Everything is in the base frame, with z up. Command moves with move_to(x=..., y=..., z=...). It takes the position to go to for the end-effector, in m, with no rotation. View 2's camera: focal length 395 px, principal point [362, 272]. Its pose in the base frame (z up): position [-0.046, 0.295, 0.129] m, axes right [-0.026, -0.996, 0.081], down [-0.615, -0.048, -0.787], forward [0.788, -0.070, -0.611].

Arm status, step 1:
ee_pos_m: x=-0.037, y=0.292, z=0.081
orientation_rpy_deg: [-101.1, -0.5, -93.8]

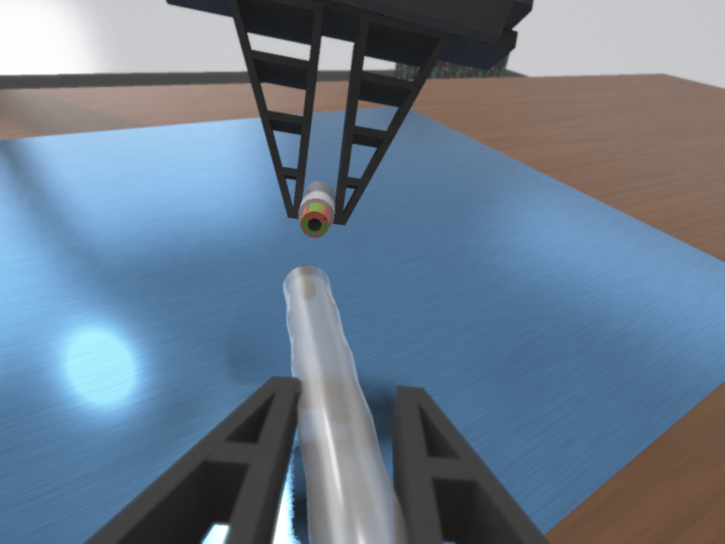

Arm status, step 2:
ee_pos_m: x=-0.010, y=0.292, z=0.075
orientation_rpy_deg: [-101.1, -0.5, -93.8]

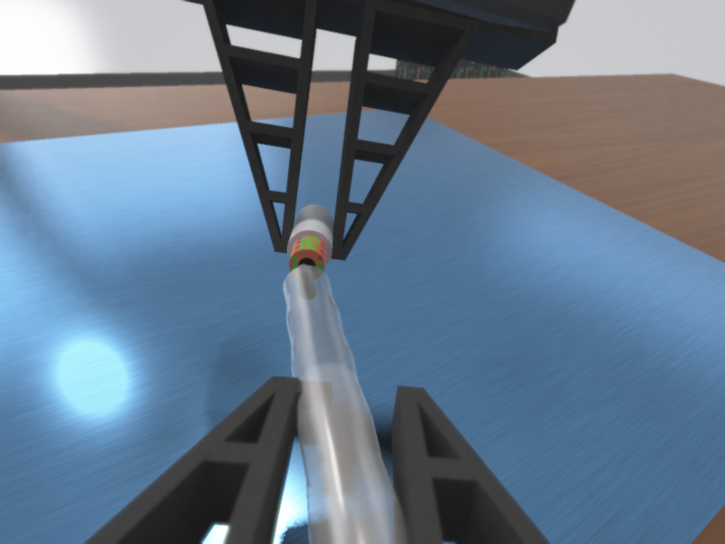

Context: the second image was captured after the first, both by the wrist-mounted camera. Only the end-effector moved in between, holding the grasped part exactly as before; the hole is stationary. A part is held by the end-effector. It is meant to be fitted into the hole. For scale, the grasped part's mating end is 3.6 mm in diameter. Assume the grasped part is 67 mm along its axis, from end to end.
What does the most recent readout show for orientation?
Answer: [-101.1, -0.5, -93.8]
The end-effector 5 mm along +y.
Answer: move_to(x=-0.010, y=0.297, z=0.075)
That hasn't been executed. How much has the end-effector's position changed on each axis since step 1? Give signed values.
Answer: x=0.027, y=0.000, z=-0.006
